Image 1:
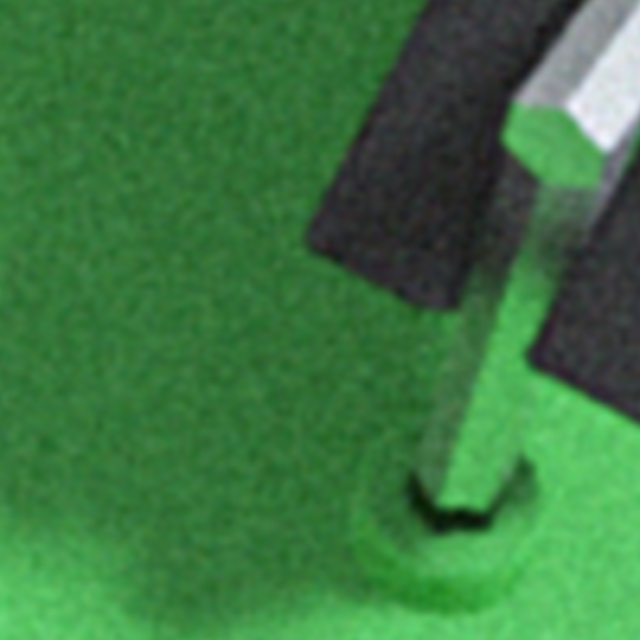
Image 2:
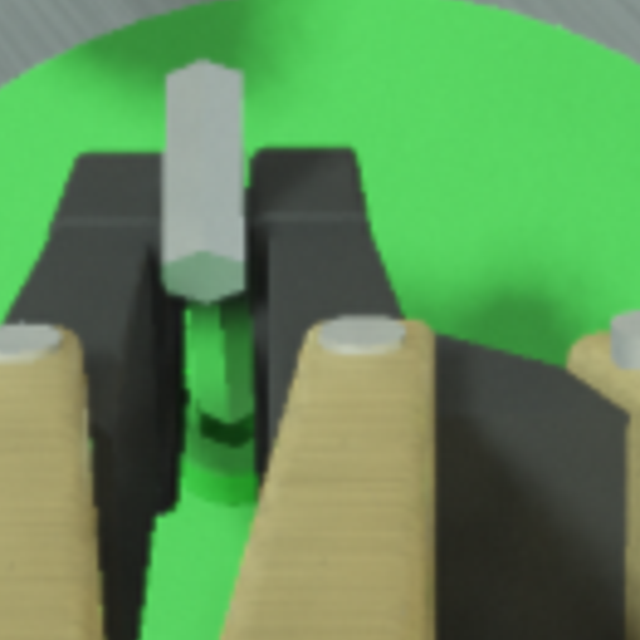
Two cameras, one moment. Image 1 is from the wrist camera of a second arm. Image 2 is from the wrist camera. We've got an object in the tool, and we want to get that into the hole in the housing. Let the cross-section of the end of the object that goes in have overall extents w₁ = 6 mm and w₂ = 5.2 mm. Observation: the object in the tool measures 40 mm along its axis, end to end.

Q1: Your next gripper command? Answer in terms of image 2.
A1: Twist the object 7.2° anticlockwise, as seen from its top. Then slide it straight in.
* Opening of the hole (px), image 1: (453, 493)
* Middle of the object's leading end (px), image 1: (461, 472)
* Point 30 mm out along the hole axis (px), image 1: (540, 211)
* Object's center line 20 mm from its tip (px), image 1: (522, 289)
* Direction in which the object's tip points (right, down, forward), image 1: [0.01, 0.44, 0.90]
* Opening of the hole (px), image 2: (232, 413)
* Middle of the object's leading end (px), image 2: (229, 394)
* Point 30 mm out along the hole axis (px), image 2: (217, 202)
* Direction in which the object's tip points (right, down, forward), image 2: [0.07, 0.62, 0.78]
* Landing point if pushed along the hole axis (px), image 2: (231, 412)
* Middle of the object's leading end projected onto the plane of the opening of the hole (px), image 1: (454, 495)
